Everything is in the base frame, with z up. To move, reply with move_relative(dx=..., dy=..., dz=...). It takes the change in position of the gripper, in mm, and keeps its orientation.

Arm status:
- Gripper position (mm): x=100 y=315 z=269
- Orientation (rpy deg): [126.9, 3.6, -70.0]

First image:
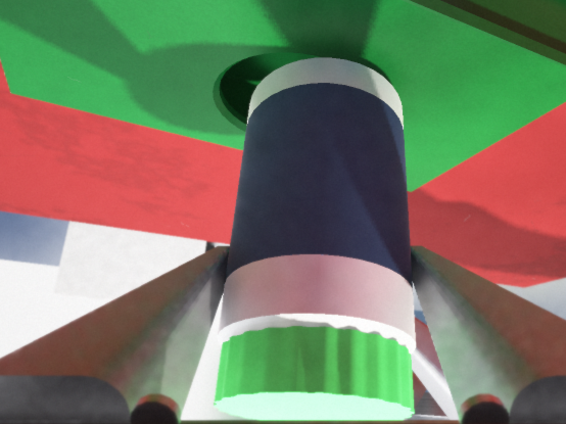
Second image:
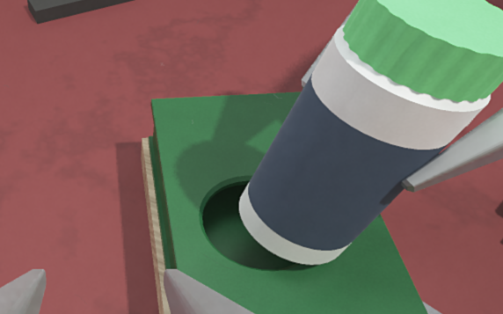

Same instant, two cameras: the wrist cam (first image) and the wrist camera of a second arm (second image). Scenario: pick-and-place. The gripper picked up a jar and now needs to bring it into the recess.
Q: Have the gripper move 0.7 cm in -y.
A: move_relative(dx=0, dy=-7, dz=0)

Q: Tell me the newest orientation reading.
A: [126.9, 3.6, -70.0]
